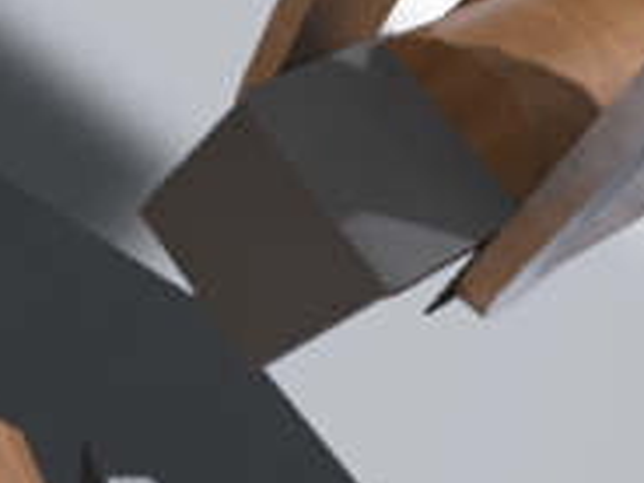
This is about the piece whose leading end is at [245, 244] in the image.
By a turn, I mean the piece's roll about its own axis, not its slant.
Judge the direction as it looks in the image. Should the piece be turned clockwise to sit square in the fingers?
no
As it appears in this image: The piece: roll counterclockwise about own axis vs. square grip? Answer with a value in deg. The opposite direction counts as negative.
-16.7
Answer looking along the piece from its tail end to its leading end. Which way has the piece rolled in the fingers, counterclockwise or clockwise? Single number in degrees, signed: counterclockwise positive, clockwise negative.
+16.7
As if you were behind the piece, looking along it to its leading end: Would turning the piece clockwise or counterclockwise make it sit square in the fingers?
clockwise
